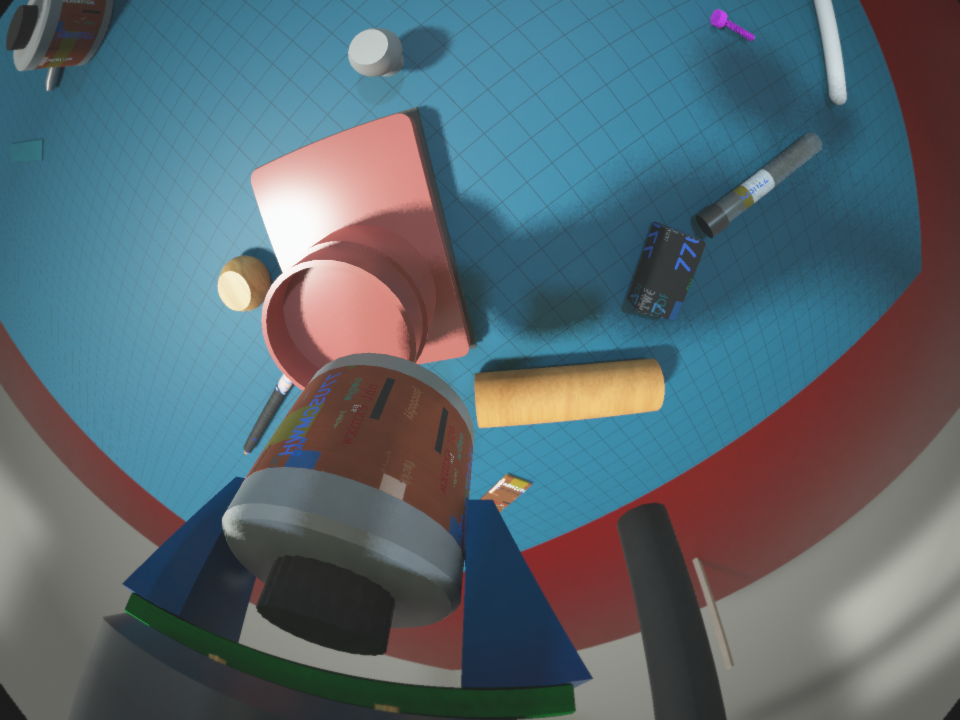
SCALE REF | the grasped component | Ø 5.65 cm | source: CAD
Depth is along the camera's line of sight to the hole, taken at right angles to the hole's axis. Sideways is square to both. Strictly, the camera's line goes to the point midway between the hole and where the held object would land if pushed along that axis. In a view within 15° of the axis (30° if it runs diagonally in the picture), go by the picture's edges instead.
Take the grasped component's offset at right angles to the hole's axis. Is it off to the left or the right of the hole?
right
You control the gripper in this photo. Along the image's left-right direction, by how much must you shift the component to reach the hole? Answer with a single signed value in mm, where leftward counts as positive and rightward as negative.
+28.9 mm
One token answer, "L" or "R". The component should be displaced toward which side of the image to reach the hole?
L
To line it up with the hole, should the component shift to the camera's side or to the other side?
the camera's side
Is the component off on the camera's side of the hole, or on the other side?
the other side
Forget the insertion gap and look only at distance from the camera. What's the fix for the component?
Move it toward the camera.
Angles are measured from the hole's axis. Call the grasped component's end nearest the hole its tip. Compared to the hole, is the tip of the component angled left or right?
Right.
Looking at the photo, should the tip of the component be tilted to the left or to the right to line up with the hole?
To the left.
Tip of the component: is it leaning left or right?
Right.
